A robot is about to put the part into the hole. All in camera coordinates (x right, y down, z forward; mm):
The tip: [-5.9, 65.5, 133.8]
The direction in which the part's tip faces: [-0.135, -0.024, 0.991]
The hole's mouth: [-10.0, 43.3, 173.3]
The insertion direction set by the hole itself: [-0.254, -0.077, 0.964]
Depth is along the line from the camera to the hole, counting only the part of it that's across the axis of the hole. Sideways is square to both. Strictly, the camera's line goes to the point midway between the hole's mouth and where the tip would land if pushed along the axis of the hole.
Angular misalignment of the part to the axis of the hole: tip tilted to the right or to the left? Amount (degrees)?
Right, 5°
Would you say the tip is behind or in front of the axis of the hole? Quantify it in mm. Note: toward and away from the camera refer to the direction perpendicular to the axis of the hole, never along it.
Behind, 15 mm
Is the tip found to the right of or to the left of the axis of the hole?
Left
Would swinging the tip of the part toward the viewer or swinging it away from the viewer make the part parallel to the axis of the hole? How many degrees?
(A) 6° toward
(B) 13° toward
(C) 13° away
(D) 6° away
A
